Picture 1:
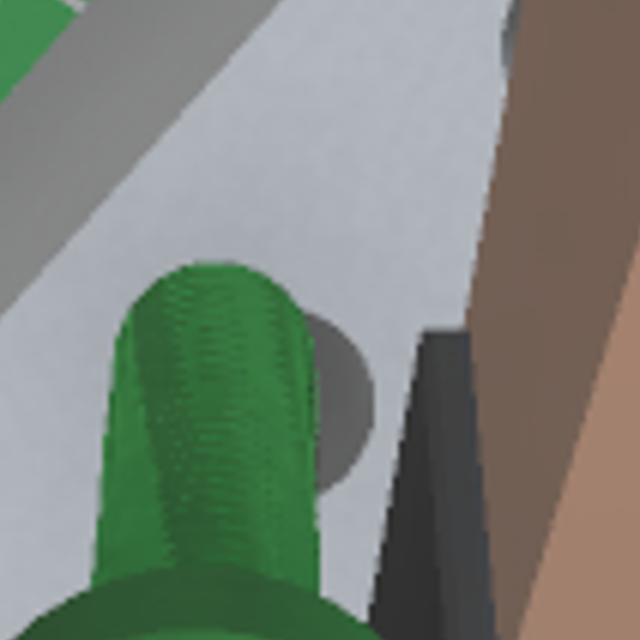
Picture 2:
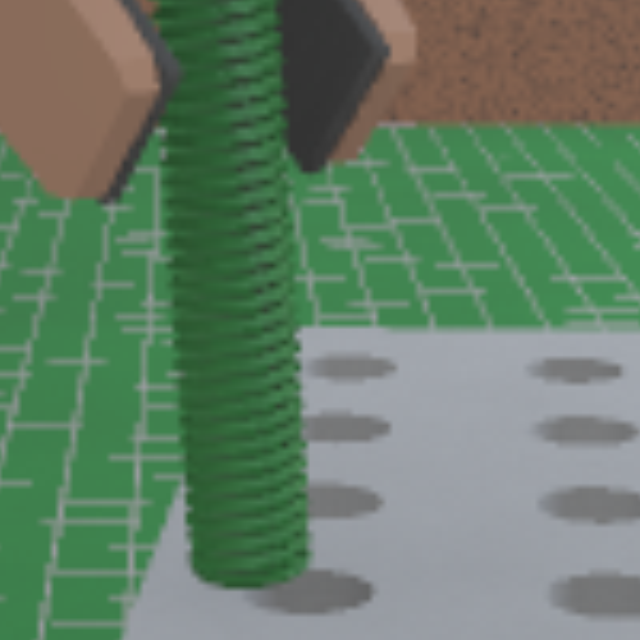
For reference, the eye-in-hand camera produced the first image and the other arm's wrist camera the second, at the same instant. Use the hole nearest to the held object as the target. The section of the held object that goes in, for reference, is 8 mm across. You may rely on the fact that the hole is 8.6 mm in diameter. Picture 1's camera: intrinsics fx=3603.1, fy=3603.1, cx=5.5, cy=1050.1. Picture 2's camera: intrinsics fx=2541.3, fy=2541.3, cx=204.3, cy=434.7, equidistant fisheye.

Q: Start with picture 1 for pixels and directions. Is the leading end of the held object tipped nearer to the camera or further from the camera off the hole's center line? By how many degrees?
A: 0 deg
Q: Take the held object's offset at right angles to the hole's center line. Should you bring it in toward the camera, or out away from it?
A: Out away from it
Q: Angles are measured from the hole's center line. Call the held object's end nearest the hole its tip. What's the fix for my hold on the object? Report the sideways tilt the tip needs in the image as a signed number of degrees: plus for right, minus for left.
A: -5°
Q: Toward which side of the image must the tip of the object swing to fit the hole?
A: Left
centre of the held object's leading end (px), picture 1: [214, 354]
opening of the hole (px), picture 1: [268, 409]
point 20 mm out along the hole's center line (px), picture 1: [316, 600]
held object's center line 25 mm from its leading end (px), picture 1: [204, 615]
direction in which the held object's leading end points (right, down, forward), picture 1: [0.06, -0.51, 0.86]
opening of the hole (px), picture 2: [307, 591]
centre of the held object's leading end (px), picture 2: [250, 566]
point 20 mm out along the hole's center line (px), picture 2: [305, 282]
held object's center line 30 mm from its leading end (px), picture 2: [220, 104]
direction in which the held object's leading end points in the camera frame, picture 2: [0.07, 0.94, 0.34]
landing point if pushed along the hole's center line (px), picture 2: [250, 587]
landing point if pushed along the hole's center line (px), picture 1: [211, 342]
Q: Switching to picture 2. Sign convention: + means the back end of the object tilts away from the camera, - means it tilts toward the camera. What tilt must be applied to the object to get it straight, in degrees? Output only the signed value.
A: +4
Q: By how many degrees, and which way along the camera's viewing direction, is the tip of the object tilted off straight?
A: 4° away from the camera
